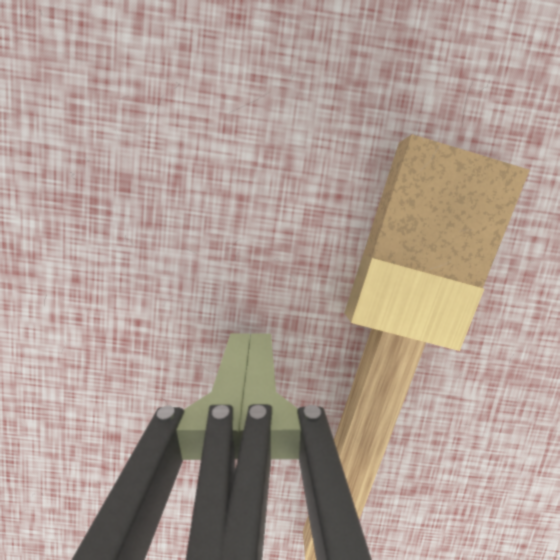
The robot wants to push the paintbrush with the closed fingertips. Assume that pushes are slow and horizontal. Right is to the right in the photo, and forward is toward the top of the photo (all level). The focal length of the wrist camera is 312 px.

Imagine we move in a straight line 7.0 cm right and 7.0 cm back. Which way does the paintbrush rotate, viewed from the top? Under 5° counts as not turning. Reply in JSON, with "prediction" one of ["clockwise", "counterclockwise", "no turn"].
{"prediction": "counterclockwise"}

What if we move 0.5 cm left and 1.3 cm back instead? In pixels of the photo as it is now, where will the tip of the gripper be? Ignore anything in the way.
(239, 374)
